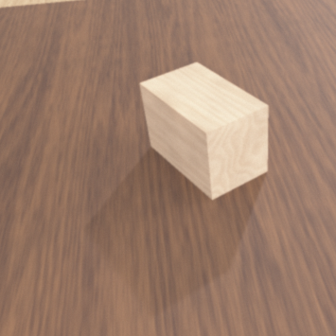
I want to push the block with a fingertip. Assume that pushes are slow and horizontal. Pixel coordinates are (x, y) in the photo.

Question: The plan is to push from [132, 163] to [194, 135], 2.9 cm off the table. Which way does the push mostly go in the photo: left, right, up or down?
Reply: right

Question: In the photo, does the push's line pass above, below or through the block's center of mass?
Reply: Through it

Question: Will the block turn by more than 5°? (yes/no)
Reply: no
